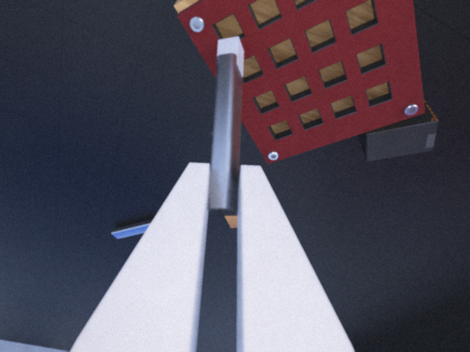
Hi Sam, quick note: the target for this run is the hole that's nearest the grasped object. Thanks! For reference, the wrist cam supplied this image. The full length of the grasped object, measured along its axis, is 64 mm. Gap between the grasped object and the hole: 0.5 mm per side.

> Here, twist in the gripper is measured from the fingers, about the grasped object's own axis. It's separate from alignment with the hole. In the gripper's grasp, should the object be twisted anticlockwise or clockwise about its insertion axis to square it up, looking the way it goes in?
Clockwise

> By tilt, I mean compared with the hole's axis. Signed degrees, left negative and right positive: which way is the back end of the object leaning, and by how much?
+6.0°

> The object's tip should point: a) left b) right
b

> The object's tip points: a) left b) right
a

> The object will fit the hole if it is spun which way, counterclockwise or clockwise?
counterclockwise

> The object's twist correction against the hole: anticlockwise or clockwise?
The twist correction is anticlockwise.

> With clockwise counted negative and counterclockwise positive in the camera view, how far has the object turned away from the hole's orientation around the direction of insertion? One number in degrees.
-13.9°

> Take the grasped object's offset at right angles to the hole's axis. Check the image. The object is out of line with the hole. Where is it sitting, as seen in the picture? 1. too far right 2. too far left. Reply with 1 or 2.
1

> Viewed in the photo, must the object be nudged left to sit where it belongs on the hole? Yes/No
Yes

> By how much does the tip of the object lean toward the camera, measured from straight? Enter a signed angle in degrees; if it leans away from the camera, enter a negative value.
25.6°

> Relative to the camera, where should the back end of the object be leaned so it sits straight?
Toward the camera

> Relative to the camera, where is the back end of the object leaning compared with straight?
Away from the camera

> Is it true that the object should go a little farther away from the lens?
No
